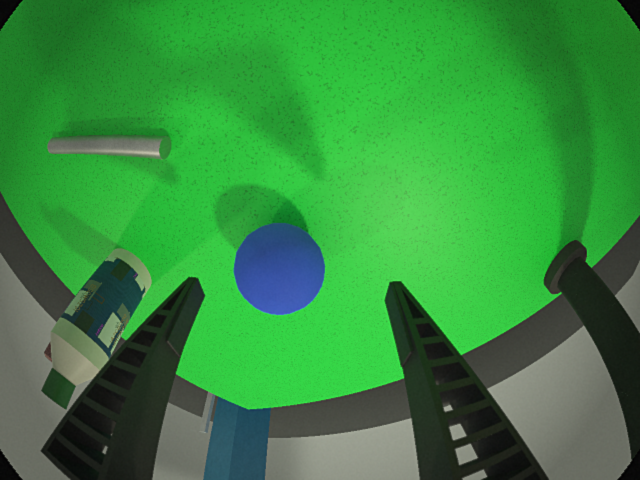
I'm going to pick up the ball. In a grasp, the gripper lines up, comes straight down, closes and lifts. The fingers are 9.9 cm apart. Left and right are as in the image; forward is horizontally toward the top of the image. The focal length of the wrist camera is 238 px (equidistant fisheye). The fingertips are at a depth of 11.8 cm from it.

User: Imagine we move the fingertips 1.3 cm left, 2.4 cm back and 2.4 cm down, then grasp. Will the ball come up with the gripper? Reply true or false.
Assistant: false

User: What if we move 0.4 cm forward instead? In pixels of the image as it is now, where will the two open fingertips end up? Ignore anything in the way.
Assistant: (200, 281) and (387, 286)

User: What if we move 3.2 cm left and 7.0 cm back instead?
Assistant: (197, 347) and (323, 357)

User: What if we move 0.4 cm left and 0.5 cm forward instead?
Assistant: (193, 279) and (380, 284)

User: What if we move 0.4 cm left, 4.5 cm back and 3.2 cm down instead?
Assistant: (229, 299) and (360, 302)

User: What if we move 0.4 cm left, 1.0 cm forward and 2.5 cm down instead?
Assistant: (206, 245) and (373, 247)

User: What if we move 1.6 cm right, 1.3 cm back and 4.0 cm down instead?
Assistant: (249, 260) and (393, 261)

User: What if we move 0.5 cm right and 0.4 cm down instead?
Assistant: (212, 281) and (393, 284)

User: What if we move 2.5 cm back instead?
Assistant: (215, 315) and (378, 319)
